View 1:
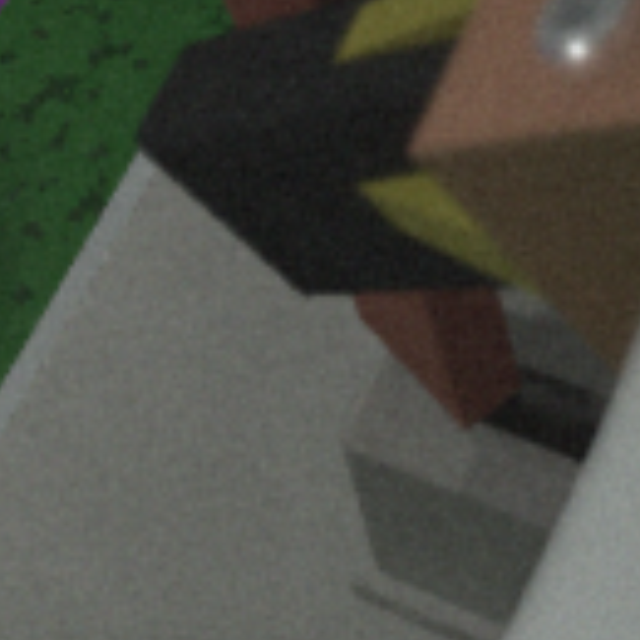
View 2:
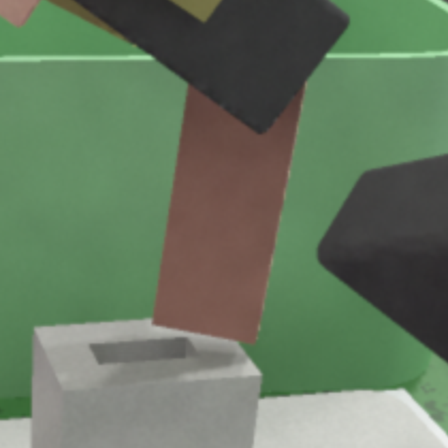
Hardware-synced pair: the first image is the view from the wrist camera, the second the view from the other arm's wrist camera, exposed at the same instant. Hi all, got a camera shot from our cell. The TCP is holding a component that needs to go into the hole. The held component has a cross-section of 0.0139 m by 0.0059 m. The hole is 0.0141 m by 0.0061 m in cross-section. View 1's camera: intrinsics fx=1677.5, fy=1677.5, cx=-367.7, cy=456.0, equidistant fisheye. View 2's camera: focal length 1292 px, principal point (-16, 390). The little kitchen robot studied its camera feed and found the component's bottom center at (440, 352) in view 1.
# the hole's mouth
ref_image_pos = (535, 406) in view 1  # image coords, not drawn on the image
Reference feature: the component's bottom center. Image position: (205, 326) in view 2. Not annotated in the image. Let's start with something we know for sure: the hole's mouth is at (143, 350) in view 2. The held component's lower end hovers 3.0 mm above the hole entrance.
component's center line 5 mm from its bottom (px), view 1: (429, 319)
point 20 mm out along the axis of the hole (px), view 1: (524, 274)
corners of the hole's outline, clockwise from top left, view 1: (472, 345), (628, 405), (600, 471), (442, 407)
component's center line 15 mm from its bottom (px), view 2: (223, 221)
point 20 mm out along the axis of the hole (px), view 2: (154, 211)
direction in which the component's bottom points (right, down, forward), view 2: [-0.08, 0.89, 0.46]
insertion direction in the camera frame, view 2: [0.00, 0.87, 0.48]
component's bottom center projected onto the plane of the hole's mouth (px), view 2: (203, 346)
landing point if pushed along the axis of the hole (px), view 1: (443, 369)
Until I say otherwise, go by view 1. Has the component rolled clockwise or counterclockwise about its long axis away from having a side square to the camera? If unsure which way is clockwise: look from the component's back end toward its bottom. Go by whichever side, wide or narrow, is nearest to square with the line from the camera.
counterclockwise
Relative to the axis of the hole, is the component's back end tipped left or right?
left
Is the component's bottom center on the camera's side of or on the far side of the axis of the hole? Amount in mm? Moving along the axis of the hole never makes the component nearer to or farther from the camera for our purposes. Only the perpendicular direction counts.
far side, 4.3 mm
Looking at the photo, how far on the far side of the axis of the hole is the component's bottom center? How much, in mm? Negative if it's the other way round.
+4.3
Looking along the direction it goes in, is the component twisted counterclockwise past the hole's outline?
No.
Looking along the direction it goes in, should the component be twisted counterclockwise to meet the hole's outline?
Yes.
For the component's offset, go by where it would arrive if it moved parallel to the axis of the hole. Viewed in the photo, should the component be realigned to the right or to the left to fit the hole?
Right
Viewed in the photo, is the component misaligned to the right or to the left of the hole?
Left
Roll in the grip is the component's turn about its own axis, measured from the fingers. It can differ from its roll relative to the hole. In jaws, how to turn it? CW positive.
-26°
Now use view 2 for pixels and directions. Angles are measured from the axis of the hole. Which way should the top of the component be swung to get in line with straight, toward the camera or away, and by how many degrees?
Toward the camera, 2°
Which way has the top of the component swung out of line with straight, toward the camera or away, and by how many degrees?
Away from the camera, 2°
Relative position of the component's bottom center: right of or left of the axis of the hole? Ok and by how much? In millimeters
right, 8.0 mm
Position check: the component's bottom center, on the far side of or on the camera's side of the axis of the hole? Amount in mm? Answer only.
far side, 2.7 mm
